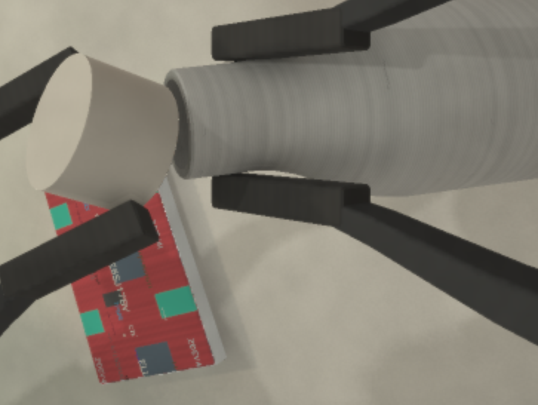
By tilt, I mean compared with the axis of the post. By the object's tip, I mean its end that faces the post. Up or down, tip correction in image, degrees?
Up 22°
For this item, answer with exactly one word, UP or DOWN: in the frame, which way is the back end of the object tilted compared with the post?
UP
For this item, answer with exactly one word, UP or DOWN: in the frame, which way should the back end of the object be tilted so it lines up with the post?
DOWN
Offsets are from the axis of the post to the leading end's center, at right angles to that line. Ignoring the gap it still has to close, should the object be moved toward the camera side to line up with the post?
No
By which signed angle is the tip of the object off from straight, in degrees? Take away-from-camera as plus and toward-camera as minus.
+20°
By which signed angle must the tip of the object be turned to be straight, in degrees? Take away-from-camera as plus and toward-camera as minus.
-20°
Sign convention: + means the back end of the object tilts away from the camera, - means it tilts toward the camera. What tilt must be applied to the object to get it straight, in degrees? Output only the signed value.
+20
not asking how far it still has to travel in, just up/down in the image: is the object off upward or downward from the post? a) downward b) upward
a
